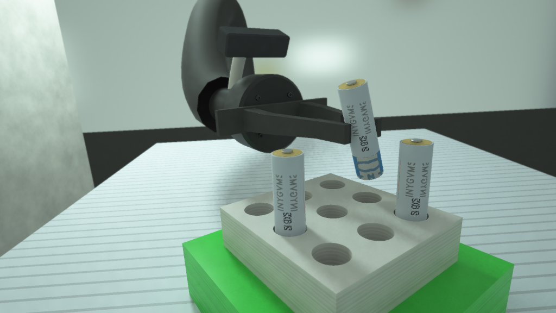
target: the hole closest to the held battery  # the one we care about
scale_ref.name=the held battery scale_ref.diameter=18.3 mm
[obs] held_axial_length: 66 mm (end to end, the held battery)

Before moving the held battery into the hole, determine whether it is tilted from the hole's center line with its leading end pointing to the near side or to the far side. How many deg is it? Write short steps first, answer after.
If it were straight, the held battery would be seen about 71° from end-on
It's seen about 58° from end-on
Its rear end leans 71 - 58 = 13° to the near side, so its leading end points to the far side
=> 13 degrees to the far side
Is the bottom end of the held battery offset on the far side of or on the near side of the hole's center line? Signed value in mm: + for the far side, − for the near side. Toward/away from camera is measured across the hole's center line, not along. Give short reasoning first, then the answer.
Leading end at (370, 173), hole at (366, 197)
Gap along the axis ≈ 17.4 mm
Pushed straight in, it lands at (369, 196)
Its miss has a component of 1.2 px to the far side
Scale that way ≈ 0.55 px/mm
Offset = 1.2 / 0.55 = 2.2 mm
=> +2.2
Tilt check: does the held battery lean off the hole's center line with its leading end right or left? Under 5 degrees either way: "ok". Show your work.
Leading end at (370, 173)
50 mm back along its center line: (356, 106)
If it were straight, that would be at (372, 100)
The difference has a component of 15.7 px left
At about 1.61 px/mm, that's 15.7 / 1.61 = 9.8 mm
Its rear end leans asin(9.8 / 50) = 11° that way, so its leading end points right
=> Right
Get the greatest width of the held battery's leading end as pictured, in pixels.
27
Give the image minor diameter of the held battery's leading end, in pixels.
14
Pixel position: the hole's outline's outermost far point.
(367, 191)
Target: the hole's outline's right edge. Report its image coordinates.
(381, 198)
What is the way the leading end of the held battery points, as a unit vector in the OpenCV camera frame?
[0.29, 0.86, 0.42]
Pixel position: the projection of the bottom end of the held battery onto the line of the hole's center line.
(367, 174)
